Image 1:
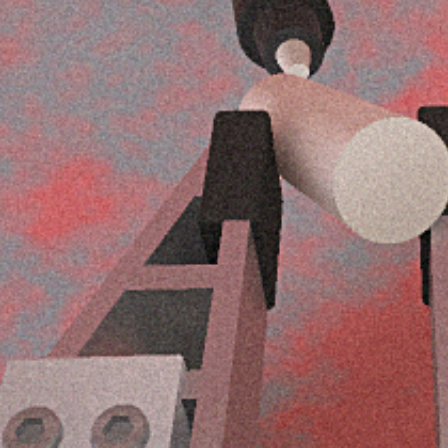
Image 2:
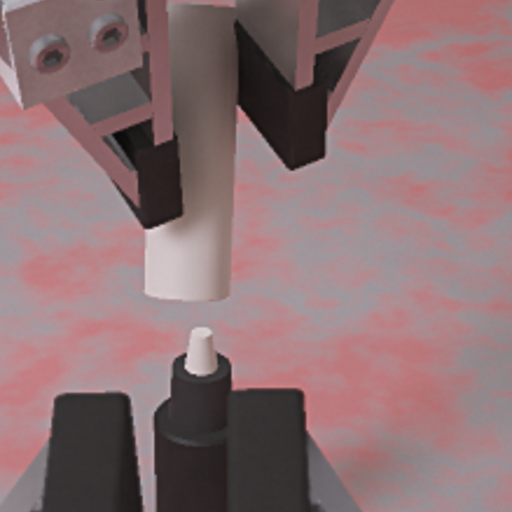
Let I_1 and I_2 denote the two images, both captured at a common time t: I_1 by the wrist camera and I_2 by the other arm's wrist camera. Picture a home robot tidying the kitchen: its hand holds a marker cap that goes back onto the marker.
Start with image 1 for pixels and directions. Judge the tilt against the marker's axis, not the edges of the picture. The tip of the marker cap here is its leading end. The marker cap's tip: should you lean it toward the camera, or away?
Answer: toward
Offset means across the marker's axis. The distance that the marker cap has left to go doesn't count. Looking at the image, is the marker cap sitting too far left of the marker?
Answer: Yes
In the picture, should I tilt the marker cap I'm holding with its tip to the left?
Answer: No
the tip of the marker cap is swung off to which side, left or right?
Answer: left
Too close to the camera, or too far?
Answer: Too far.
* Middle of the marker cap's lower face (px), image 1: x=282, y=119
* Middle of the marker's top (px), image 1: x=298, y=73
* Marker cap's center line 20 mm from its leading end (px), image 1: x=323, y=141
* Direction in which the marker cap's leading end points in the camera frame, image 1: [-0.37, -0.08, 0.93]
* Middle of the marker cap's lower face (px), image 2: x=187, y=295
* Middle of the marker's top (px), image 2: x=201, y=332
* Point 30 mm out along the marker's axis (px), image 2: x=200, y=168
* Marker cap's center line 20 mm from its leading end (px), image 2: x=191, y=170
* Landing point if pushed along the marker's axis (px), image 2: x=187, y=344
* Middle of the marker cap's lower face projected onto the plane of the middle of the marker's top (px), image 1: x=276, y=90
